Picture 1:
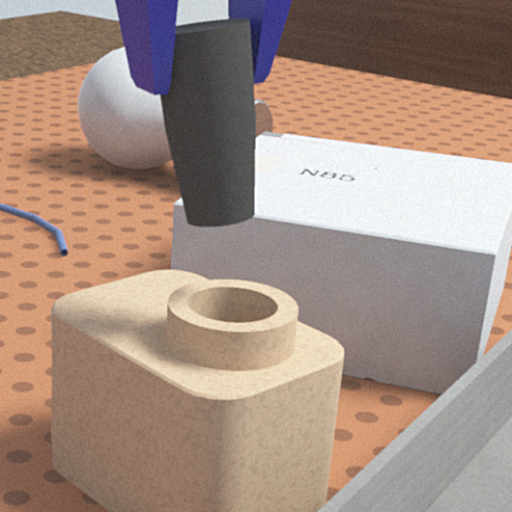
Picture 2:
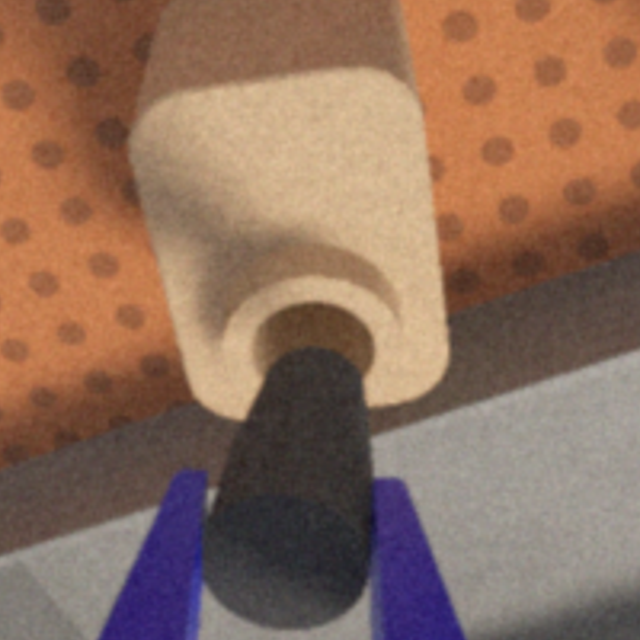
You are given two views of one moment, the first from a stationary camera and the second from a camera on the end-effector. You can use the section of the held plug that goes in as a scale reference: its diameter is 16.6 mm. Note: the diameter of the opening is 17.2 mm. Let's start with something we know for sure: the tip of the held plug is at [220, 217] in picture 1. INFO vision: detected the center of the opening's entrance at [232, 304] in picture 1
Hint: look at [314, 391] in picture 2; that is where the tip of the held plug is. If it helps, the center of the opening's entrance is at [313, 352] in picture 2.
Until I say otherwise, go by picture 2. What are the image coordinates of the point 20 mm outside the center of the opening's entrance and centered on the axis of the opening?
[314, 450]
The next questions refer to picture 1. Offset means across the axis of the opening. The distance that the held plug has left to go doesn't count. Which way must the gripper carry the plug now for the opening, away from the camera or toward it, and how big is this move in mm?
Toward the camera, 5 mm.
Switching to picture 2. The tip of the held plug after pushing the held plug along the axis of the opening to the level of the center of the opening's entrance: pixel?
[313, 317]
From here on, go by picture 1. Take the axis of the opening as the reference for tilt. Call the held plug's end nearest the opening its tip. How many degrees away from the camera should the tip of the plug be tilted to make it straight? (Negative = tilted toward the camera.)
4°
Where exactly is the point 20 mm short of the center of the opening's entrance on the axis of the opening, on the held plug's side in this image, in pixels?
[240, 203]
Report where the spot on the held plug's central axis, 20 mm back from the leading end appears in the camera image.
[209, 111]
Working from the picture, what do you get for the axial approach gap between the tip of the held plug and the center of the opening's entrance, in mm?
16
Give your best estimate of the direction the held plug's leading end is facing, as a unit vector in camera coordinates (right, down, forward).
[0.13, 0.93, 0.35]
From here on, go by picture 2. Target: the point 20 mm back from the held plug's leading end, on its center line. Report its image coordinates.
[298, 482]
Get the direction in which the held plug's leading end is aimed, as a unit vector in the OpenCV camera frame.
[0.10, -0.52, 0.85]
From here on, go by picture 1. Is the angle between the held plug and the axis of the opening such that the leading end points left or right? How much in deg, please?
10° right
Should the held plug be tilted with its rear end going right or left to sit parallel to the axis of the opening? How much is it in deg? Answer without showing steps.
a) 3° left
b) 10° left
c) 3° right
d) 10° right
d
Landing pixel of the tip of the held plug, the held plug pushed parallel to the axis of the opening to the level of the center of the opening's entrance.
[215, 293]
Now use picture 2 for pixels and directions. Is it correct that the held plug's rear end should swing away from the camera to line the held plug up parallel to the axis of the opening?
yes
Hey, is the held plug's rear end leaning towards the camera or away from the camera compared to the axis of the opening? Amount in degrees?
9° towards
